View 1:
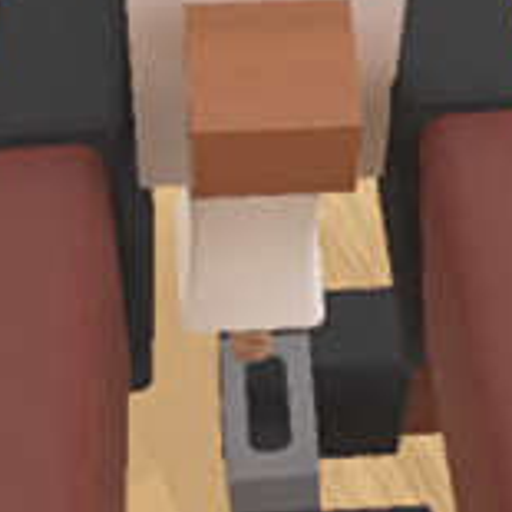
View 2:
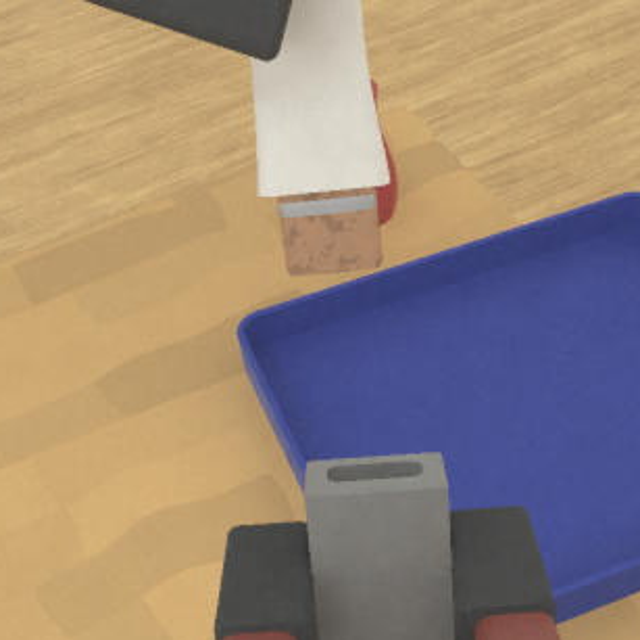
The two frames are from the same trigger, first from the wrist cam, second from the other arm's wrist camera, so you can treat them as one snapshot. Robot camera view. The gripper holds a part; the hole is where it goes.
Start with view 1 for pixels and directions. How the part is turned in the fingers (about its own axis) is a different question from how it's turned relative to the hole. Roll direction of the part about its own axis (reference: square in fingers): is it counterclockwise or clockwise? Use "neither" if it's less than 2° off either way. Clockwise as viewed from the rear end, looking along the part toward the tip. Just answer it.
neither
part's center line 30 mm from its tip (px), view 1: (252, 92)
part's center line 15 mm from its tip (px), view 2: (313, 85)
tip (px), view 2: (335, 267)
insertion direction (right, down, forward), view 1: [0.03, 0.62, 0.79]
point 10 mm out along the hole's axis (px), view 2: (367, 369)
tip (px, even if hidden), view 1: (247, 313)
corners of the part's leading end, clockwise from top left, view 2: (290, 267), (380, 258), (381, 268), (289, 277)
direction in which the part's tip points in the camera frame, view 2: [0.08, 0.85, 0.52]
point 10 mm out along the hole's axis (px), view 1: (262, 345)
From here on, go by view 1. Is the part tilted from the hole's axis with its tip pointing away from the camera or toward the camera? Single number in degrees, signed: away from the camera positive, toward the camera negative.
2
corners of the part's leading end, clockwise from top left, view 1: (225, 268), (262, 266), (269, 359), (231, 361)
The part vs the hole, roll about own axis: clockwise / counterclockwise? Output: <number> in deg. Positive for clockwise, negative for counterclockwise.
0
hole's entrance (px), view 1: (267, 402)
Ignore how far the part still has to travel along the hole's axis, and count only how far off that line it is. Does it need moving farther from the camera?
Yes.
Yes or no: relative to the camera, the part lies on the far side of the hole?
No
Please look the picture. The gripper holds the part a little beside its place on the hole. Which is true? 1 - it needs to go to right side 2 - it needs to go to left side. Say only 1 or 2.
1
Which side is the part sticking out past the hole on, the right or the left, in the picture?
left
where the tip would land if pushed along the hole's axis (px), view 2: (352, 468)
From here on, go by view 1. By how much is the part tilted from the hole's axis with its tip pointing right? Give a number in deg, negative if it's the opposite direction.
-3
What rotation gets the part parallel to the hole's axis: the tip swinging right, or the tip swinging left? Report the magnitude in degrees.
right, 3°
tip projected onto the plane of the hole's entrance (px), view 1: (258, 426)
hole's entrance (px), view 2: (374, 471)
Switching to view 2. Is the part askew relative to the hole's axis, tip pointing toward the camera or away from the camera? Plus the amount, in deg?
away, 3°
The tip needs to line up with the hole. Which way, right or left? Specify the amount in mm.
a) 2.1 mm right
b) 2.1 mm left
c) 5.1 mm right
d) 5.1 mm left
a
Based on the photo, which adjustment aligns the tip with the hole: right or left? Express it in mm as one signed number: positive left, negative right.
-2.1
